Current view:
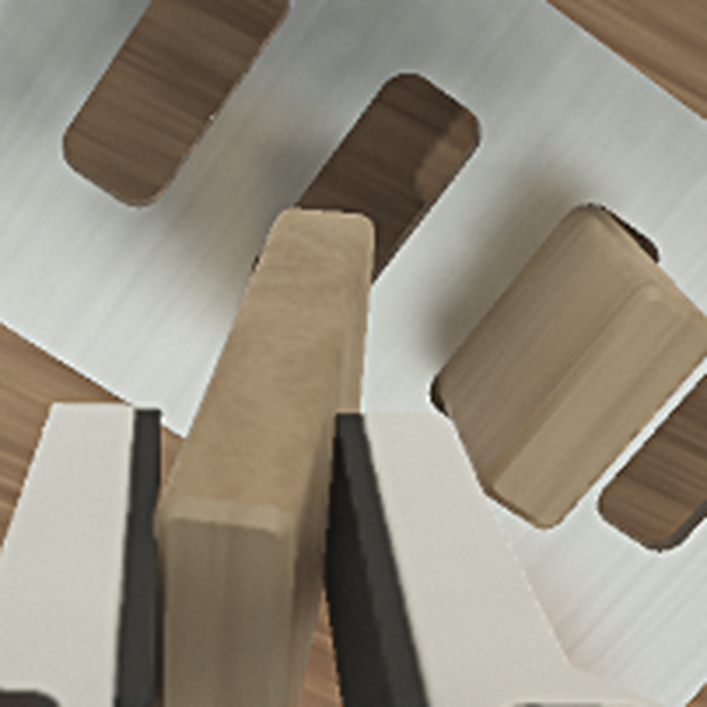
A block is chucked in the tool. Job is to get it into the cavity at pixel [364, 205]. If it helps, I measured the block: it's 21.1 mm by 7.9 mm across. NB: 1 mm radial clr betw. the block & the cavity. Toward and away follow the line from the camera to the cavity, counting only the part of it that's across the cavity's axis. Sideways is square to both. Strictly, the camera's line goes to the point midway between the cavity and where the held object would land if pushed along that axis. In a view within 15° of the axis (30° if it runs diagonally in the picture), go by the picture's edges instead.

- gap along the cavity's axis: 11.0 mm
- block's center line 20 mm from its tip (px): (283, 445)
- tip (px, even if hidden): (318, 328)
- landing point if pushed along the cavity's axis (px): (307, 286)
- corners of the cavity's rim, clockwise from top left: (400, 60), (494, 127), (330, 340), (239, 280)
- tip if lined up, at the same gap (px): (380, 242)
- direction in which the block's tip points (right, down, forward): [0.22, -0.49, 0.85]

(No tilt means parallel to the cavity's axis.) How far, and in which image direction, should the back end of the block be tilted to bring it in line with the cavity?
13° to the right

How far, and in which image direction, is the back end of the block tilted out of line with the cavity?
13° to the left

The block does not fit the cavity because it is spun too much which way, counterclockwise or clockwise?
counterclockwise

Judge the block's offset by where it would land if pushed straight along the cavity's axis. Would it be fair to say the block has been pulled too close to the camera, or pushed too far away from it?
pushed
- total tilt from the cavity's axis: 14°
